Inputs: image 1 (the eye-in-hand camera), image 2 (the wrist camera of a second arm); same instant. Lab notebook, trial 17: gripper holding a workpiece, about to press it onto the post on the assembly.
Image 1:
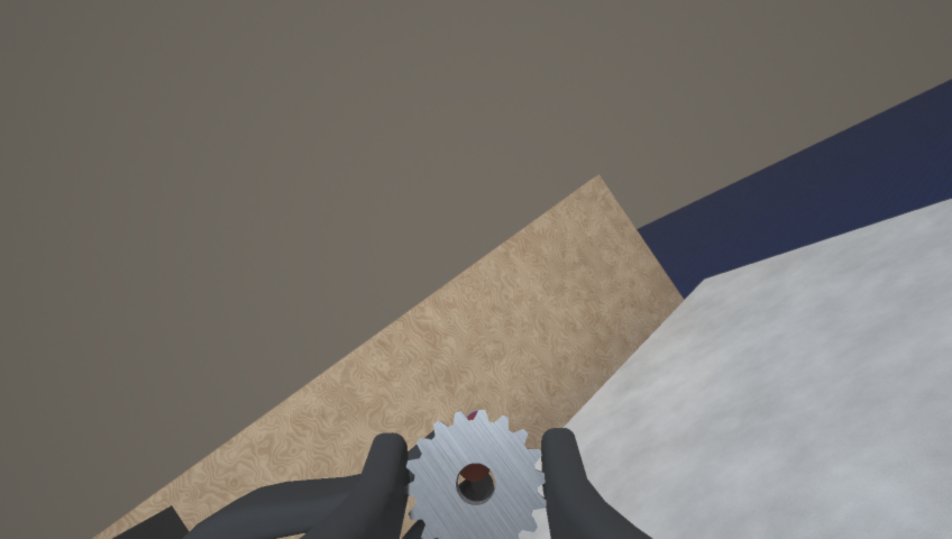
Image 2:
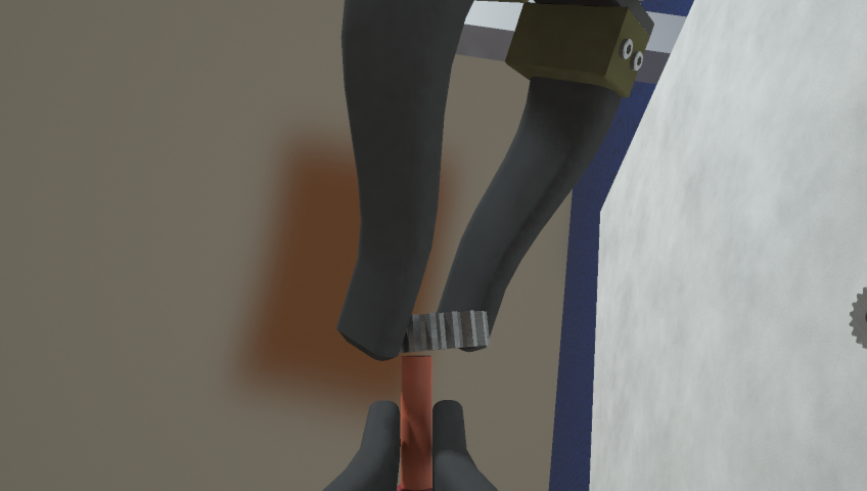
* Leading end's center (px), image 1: [476, 481]
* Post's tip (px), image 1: [473, 463]
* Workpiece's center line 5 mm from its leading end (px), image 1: [476, 483]
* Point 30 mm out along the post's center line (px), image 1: [471, 487]
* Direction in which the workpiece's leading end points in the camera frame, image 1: [0.03, 0.29, 0.96]
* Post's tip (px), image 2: [416, 356]
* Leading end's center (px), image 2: [429, 350]
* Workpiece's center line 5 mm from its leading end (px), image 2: [427, 328]
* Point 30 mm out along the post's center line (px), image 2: [416, 231]
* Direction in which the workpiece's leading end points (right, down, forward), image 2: [0.09, 0.97, -0.21]
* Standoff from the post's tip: 1.4 mm
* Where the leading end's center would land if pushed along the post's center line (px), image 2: [429, 356]
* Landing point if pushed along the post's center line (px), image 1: [476, 480]
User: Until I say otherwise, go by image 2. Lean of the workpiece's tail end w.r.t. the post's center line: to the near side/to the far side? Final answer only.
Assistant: Far side
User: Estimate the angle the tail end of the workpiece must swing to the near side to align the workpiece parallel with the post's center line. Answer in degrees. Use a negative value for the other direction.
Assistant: 2
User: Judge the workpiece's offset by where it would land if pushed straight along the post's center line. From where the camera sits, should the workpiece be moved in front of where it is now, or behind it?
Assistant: behind
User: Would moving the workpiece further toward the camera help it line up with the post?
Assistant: No
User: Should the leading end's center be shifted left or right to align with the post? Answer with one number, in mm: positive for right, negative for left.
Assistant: -3.0
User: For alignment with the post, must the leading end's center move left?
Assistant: Yes
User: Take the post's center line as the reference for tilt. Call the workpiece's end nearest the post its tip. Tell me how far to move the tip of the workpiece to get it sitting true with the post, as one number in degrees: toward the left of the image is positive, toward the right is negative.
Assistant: 5°
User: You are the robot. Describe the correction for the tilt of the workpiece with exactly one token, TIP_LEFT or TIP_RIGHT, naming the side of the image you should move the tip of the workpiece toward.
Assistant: TIP_LEFT
